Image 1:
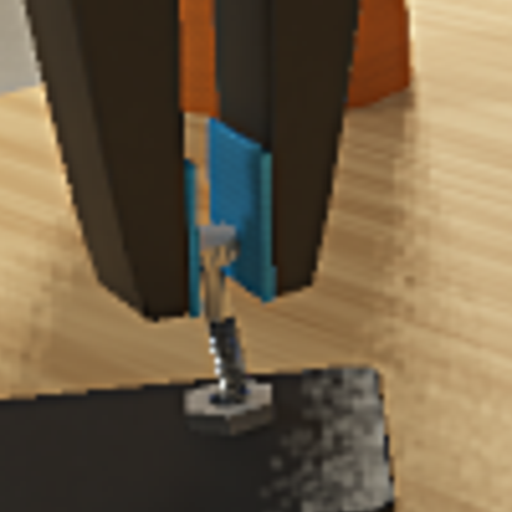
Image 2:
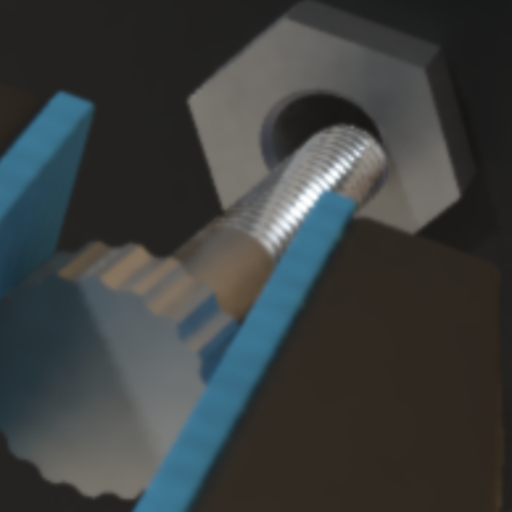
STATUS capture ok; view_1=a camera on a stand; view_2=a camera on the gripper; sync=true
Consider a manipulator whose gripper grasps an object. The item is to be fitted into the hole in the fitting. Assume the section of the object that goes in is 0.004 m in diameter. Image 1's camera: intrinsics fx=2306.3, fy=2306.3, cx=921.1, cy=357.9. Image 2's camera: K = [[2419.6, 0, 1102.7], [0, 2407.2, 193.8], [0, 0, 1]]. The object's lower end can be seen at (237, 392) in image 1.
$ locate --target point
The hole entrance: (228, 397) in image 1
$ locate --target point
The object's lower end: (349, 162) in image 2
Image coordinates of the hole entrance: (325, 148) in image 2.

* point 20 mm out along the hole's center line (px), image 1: (212, 264)
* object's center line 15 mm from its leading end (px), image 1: (214, 297)
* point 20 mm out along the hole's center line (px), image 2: (165, 345)
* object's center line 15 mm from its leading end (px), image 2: (202, 291)
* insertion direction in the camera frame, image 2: [0.02, -0.41, 0.91]
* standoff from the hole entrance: 0 mm
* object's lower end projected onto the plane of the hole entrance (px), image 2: (351, 159)
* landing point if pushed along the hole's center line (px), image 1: (237, 395)
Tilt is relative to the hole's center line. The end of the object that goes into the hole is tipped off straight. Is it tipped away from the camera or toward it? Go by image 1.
away
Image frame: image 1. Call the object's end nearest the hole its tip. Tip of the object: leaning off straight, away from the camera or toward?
Away
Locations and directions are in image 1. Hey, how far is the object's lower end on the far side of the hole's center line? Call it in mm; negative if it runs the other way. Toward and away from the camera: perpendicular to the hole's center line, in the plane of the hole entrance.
1
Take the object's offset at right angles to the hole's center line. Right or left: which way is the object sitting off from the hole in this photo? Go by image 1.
right
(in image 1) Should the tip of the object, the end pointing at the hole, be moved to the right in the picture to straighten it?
No
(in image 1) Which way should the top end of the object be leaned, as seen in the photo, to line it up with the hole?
Right
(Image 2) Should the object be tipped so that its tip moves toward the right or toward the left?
Its tip should move toward the left.
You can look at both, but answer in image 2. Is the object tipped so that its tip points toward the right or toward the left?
Its tip points toward the right.
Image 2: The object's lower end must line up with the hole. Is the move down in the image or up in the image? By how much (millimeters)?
1 mm up
